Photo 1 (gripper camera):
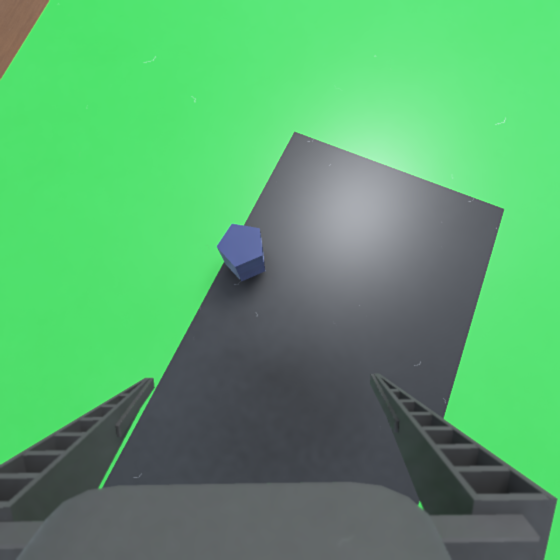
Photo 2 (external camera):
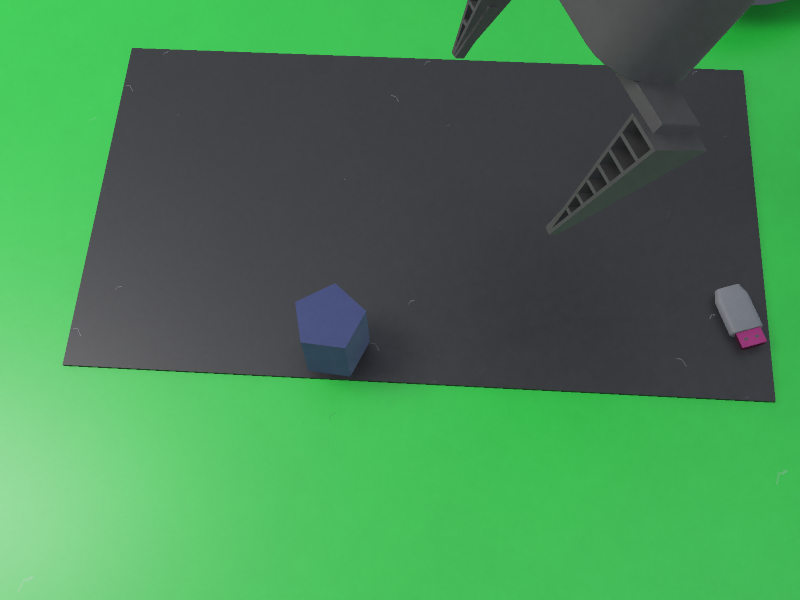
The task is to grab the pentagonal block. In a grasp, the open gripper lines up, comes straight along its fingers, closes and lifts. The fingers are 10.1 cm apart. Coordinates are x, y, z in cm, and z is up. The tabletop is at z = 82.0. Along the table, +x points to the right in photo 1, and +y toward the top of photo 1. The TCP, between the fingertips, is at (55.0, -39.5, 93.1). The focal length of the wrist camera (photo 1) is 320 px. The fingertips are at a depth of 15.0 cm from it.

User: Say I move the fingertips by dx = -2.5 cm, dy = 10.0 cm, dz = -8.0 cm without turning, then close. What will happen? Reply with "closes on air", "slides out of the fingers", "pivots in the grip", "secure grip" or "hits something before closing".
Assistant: secure grip

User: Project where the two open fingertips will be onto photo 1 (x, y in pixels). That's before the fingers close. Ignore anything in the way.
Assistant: (175, 249) and (302, 247)
